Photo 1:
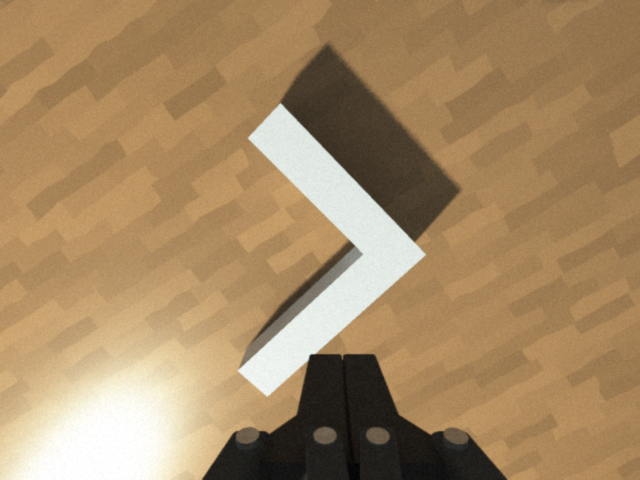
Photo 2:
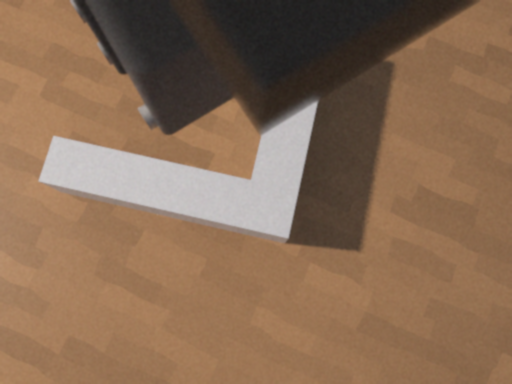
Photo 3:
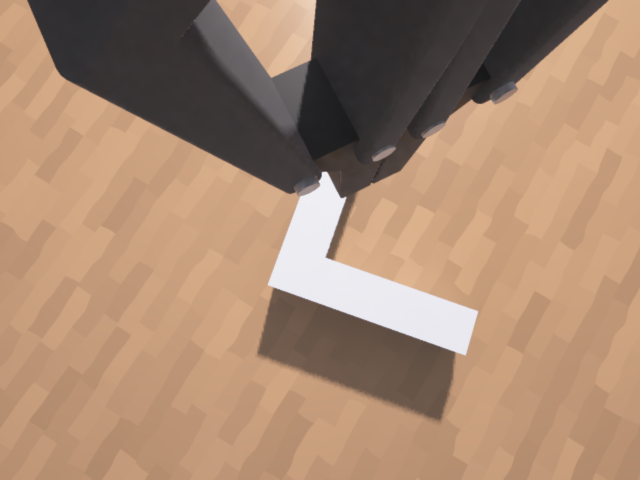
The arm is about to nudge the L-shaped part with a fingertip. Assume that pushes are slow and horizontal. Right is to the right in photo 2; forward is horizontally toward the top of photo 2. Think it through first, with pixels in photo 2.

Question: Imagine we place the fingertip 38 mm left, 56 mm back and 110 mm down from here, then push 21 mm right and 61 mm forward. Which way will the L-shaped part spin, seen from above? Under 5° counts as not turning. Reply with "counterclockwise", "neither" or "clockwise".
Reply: Center of mass: [222, 159]
Path: [131, 293] to [180, 169]
Looking along the push, its line passes 19 mm left of the center of mass.
Pushing on the left turns it clockwise.
Answer: clockwise
